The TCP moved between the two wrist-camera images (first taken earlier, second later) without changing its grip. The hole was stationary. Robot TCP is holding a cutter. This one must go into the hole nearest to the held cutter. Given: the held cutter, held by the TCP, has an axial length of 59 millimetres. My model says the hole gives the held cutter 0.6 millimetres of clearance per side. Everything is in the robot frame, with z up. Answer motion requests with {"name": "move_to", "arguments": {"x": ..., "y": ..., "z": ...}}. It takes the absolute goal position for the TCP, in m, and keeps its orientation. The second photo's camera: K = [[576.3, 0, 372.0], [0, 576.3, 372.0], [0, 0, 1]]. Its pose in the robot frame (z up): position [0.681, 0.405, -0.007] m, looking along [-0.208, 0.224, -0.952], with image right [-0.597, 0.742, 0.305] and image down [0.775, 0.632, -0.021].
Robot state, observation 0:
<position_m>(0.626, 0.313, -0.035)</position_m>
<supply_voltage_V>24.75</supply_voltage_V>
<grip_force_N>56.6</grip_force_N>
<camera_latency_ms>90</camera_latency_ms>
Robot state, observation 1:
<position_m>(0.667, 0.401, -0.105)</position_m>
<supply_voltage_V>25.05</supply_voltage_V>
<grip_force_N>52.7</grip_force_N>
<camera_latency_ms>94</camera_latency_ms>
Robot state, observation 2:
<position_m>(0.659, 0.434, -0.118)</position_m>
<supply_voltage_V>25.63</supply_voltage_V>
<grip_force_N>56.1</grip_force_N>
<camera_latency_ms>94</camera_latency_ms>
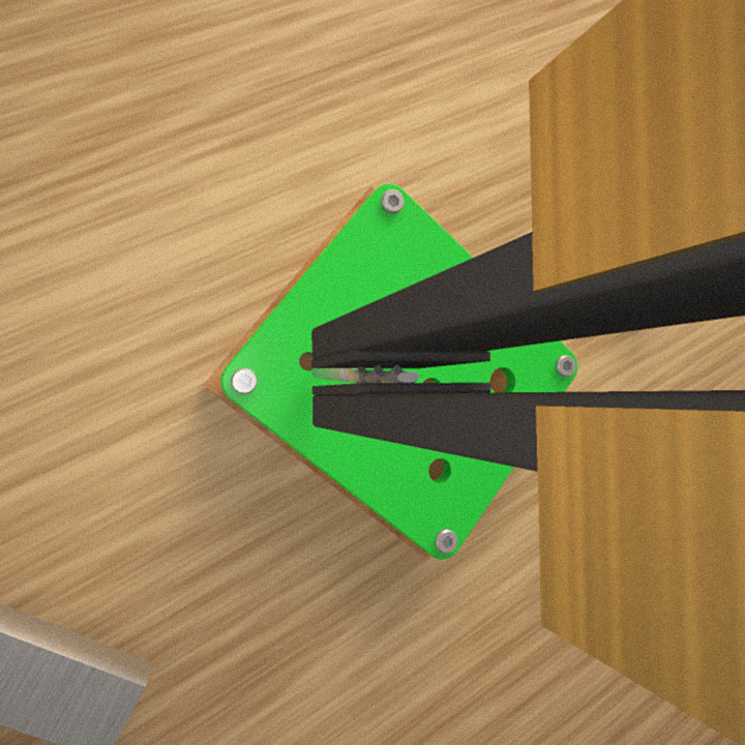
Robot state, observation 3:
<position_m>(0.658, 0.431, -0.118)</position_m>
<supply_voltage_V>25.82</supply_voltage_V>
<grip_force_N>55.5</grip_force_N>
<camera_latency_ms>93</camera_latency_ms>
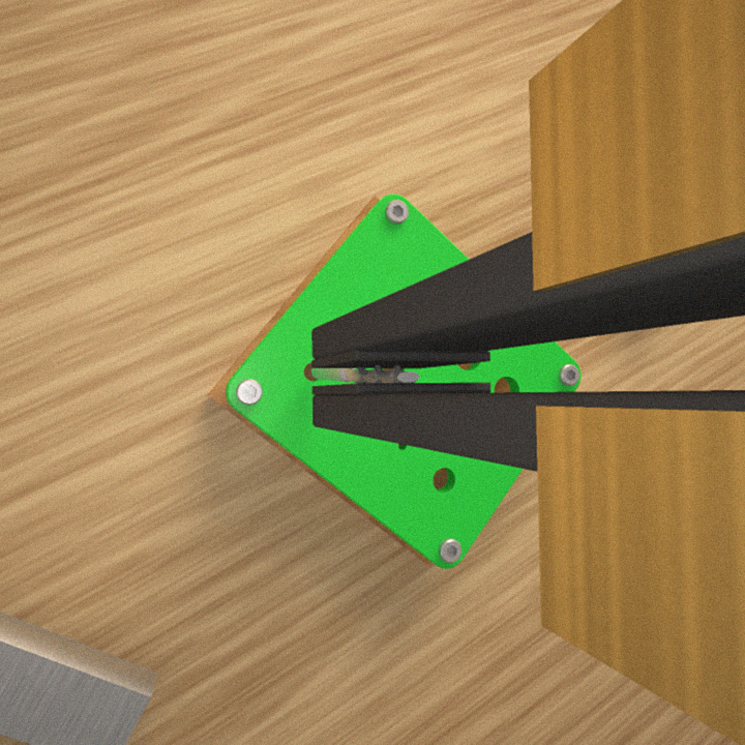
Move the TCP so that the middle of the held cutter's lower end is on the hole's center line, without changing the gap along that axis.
{"name": "move_to", "arguments": {"x": 0.658, "y": 0.431, "z": -0.118}}
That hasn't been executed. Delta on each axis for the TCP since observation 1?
(-0.009, 0.030, -0.013)
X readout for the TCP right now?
0.658 m
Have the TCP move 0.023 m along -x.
{"name": "move_to", "arguments": {"x": 0.635, "y": 0.431, "z": -0.118}}
